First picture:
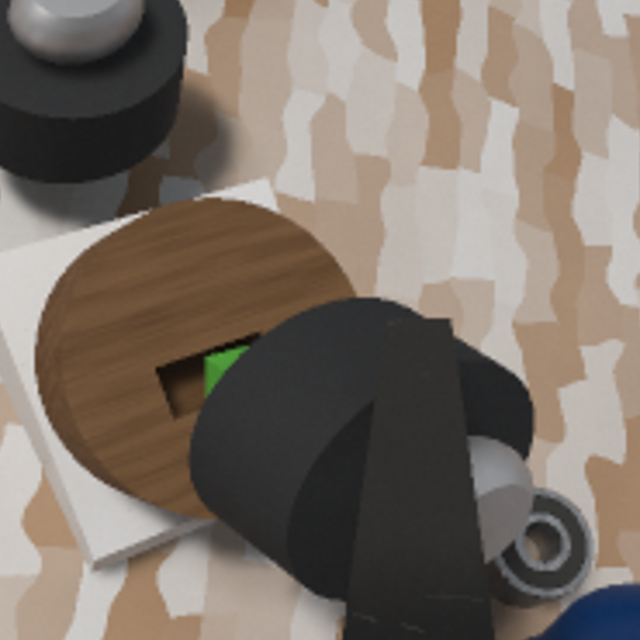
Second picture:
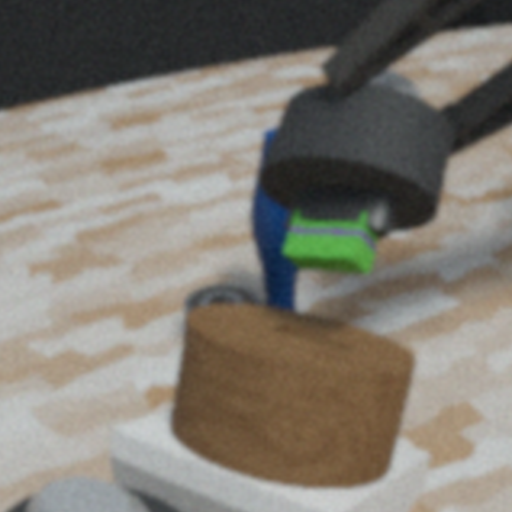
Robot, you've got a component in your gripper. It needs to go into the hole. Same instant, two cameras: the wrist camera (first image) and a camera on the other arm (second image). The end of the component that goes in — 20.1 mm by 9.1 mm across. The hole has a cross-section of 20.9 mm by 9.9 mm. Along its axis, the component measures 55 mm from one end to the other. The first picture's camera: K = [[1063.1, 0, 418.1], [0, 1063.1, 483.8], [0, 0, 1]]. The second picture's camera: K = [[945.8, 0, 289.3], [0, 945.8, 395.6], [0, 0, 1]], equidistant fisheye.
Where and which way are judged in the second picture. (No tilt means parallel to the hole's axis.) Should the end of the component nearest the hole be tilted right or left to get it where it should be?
right

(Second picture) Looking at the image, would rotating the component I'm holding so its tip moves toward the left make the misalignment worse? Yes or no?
Yes

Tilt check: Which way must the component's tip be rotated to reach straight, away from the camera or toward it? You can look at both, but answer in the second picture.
The tip must be rotated 30° away from the camera.

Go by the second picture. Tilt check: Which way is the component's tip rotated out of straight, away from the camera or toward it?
The tip is rotated 30° toward the camera.

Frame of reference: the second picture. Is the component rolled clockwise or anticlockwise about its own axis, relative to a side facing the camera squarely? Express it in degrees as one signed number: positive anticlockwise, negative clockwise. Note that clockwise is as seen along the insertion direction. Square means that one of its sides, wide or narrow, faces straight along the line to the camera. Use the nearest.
-33

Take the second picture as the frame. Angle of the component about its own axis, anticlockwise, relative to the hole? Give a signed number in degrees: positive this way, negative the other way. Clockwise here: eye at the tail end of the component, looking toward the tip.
-8

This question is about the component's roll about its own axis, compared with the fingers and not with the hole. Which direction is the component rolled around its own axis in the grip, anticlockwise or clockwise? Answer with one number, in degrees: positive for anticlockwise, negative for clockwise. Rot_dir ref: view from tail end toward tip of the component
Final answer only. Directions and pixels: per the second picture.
-8

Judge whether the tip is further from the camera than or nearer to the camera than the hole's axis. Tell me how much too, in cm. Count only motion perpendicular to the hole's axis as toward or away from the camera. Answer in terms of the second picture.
0.05 cm nearer

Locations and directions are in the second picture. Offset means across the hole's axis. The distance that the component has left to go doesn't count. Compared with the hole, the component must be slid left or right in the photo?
Right

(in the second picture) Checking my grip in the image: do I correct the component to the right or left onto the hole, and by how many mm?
Right, 1.0 mm
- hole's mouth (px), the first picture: (217, 374)
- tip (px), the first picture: (255, 367)
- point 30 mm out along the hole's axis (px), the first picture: (277, 372)
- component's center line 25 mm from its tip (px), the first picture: (348, 433)
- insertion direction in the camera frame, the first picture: [-0.47, -0.08, 0.88]
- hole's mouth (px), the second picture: (314, 338)
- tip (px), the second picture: (325, 264)
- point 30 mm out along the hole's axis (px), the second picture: (339, 220)
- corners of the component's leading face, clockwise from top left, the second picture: (284, 254), (352, 258), (367, 274), (300, 270)
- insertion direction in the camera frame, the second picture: [-0.19, 0.94, 0.29]
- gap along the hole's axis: 1.88 cm
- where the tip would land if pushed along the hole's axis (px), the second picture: (310, 337)
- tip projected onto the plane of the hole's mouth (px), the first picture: (220, 369)
